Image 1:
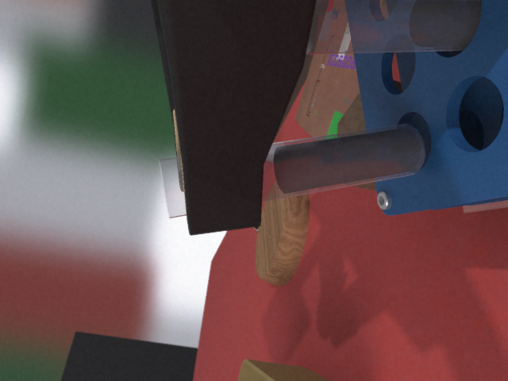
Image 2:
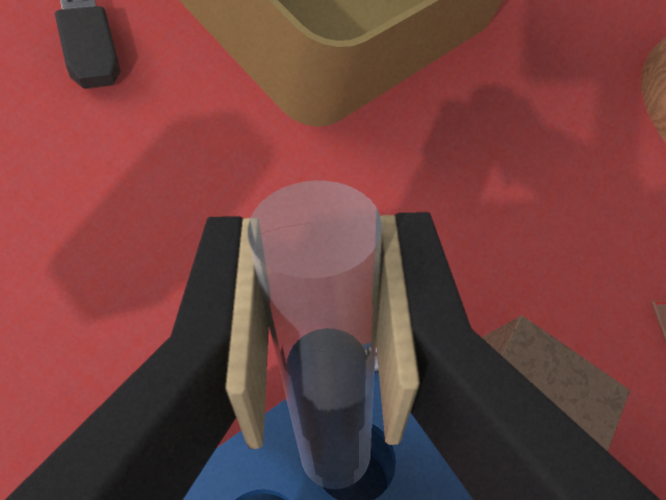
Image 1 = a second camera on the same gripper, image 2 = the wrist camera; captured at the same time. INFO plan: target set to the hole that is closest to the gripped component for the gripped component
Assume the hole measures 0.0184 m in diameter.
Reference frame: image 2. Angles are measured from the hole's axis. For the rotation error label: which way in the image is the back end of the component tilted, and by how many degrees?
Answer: Left, 3°
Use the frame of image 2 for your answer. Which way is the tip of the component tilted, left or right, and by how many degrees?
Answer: Right, 3 degrees
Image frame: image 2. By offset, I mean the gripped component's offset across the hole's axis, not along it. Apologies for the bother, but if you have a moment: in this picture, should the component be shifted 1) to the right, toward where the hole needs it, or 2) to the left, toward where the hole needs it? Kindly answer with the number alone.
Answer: 1
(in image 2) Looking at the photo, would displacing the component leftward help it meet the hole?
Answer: No
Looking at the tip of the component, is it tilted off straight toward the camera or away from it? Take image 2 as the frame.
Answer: Toward
